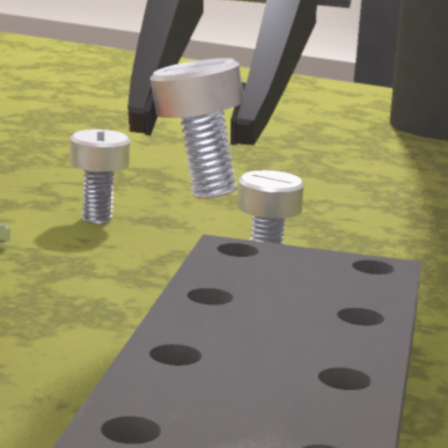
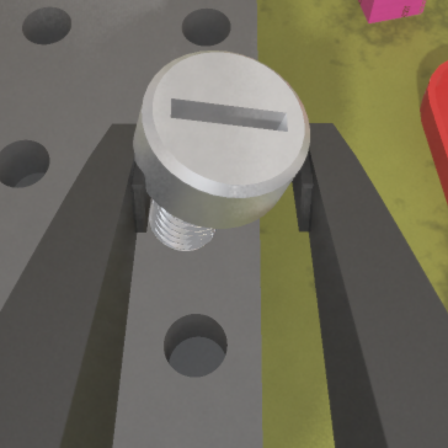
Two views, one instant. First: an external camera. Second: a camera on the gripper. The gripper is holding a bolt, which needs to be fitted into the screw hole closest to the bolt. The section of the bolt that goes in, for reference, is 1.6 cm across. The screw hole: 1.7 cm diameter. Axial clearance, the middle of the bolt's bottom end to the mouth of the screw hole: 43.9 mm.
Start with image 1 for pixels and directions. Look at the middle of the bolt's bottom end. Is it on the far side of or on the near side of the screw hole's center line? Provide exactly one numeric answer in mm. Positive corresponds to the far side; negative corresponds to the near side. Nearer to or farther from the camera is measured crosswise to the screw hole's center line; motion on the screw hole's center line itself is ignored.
-15.5

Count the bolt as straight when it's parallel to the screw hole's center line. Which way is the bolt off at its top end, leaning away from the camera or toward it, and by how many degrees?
Away from the camera, 3°

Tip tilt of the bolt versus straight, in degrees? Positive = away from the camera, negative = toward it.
-3°

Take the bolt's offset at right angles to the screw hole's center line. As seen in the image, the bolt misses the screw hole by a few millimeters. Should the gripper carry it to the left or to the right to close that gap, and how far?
To the right, 0.9 mm
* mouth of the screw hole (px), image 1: (210, 296)
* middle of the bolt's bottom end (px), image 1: (215, 192)
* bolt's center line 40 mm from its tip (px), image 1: (195, 78)
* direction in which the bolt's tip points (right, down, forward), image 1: [0.16, 0.97, 0.19]
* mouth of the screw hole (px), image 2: (195, 344)
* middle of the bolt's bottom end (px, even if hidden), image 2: (182, 220)
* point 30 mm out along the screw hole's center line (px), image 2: (191, 307)
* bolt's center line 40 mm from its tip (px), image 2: (224, 128)
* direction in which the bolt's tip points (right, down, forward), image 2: [-0.23, 0.49, 0.84]
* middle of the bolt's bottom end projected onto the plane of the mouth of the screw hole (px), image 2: (190, 289)
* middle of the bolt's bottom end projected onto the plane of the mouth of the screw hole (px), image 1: (206, 312)
